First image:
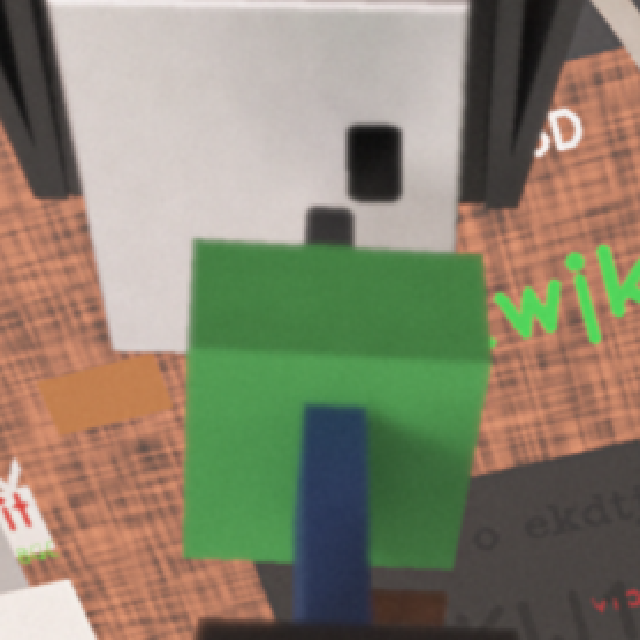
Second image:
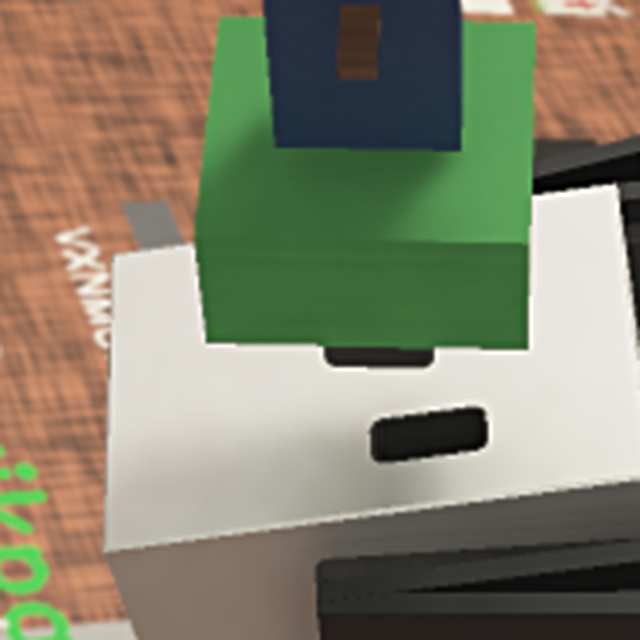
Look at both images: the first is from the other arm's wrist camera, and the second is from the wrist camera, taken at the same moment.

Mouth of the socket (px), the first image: (374, 164)
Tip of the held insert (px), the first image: (326, 244)
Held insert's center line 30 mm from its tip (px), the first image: (329, 592)
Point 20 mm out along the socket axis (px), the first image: (365, 403)
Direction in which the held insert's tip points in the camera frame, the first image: [-0.02, -0.80, 0.60]
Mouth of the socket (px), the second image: (428, 434)
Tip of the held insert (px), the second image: (380, 349)
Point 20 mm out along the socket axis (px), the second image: (377, 215)
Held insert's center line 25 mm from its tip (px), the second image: (366, 64)
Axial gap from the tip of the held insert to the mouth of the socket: 5 mm
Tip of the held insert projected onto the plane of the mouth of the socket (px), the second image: (393, 403)
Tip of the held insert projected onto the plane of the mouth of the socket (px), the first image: (329, 185)

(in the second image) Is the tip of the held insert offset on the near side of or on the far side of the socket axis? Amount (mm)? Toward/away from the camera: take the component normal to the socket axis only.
Far side, 3 mm

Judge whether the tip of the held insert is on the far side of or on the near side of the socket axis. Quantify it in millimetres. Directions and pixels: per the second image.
Far side, 3 mm

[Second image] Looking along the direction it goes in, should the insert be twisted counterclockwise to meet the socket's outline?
Yes.

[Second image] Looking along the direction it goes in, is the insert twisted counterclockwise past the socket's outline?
No.

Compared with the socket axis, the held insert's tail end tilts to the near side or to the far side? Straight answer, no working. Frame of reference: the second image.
Near side

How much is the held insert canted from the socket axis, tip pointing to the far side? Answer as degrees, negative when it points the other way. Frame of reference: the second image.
4

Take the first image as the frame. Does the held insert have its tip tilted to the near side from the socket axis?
No

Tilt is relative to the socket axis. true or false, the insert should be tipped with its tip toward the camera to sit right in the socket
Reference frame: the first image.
true
